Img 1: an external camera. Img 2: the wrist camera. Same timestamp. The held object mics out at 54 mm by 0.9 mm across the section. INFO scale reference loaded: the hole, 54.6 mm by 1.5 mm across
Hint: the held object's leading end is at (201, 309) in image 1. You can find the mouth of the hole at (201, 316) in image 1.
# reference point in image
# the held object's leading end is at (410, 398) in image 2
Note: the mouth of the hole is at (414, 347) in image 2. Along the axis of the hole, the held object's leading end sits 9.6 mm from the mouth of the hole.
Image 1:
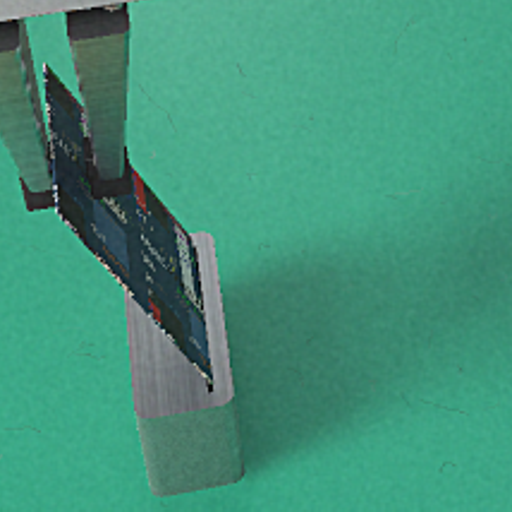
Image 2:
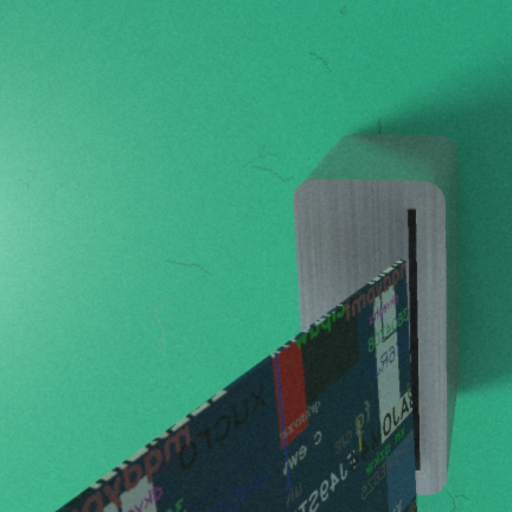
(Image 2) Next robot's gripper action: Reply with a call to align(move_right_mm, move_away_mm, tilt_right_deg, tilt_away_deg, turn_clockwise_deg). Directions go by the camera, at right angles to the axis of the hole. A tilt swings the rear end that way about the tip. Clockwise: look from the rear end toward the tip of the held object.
align(-1.4, -5.1, 20, -6, 1)
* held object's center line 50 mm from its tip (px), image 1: (117, 212)
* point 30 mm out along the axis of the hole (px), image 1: (191, 248)
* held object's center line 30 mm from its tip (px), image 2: (317, 497)
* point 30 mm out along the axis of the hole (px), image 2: (392, 435)
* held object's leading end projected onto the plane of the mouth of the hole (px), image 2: (416, 372)
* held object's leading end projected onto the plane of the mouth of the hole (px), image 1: (204, 330)
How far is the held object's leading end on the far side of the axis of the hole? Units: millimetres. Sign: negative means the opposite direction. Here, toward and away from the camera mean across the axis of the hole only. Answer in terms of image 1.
-5.3
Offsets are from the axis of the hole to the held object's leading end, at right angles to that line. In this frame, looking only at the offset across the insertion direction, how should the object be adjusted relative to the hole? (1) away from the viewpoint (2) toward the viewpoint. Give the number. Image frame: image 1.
1
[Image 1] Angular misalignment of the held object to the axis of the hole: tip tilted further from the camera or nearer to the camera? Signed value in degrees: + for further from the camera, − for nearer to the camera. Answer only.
0
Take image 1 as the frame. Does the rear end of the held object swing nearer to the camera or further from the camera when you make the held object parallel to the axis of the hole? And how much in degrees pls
0°
